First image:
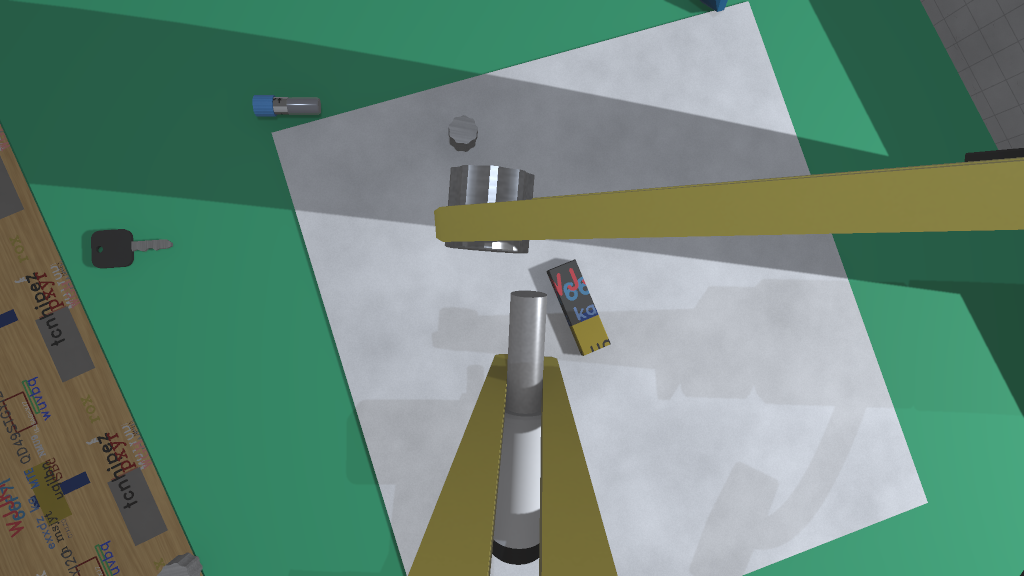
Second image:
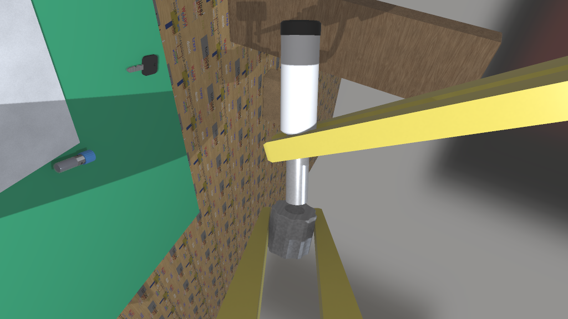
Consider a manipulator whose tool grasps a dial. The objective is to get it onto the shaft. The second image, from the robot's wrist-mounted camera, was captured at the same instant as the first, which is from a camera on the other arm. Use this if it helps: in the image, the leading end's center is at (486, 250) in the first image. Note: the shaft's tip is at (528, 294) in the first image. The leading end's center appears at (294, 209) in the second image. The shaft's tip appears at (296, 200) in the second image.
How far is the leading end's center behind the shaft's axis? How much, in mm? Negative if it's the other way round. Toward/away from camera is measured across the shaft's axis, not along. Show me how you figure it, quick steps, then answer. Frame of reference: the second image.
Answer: The second image: leading end at (294, 209), shaft at (296, 200)
The first image: leading end at (486, 250), shaft at (528, 294)
Let g be the gap along the axis, d the offset away from the second image's camera, and s the offset to the right in the second image
s ≈ -0.6 mm
In the second image it looks 3.6 mm out along the axis: 0.9 g - 0.43 d = 3.6
In the first image it looks -9.7 mm across the axis (right is positive): -0.98 d - 0.2 s = -9.7
Solving: g = 8.8 mm, d = 10.0 mm
So: 10.0
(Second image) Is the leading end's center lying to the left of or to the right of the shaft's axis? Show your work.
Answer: Leading end at (294, 209), shaft at (296, 200)
Gap along the axis ≈ 8.7 mm
Pushed straight on, it lands at (295, 189)
Its miss has a component of 1.7 px to the left
Scale that way ≈ 2.67 px/mm
Offset = 1.7 / 2.67 = 0.6 mm
So: Left
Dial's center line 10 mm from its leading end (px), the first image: (490, 204)
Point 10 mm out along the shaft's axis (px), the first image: (531, 248)
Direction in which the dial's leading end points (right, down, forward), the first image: [-0.08, 1.00, 0.02]
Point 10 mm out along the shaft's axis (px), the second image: (296, 224)
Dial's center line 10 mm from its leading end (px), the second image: (290, 231)
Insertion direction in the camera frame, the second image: [0.01, -0.95, -0.30]
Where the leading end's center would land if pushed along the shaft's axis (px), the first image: (485, 289)
